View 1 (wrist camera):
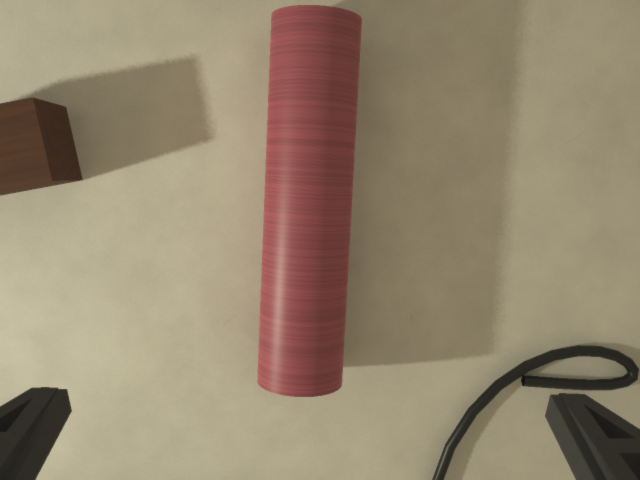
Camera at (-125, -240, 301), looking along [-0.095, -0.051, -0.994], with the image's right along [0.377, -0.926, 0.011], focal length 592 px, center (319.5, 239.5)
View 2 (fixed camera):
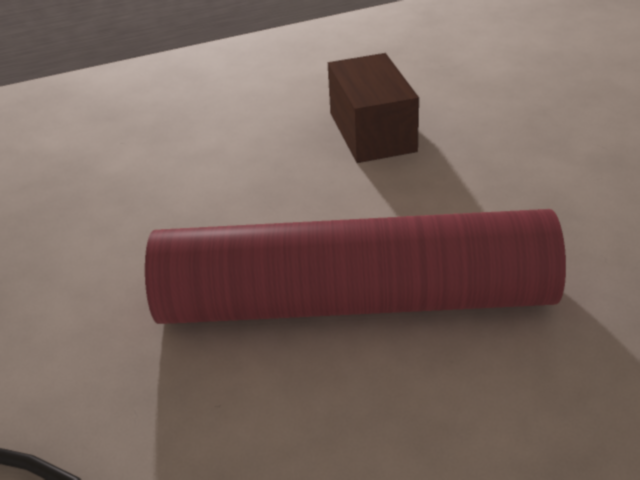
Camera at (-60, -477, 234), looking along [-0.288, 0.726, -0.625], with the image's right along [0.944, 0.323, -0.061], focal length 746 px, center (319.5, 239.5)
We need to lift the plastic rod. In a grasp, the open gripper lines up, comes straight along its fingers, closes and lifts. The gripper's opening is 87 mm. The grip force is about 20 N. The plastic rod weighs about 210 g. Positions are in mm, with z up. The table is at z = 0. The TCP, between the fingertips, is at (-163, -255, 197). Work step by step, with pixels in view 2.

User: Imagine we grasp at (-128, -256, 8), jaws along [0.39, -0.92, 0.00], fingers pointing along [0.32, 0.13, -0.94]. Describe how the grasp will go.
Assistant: Open fingertips: (358, 248) and (383, 391)
Their height above the table: 8 mm
Way in: clear.
The fingers overlap it by 36 mm from their tips.
Width at the pads: 41 mm
Once gripped, the pads press on it head-on.
Weight: about 210 g
Center of mass: (352, 266)
The pads can hold that.
Answer: It's held firmly, and lifts cleanly.
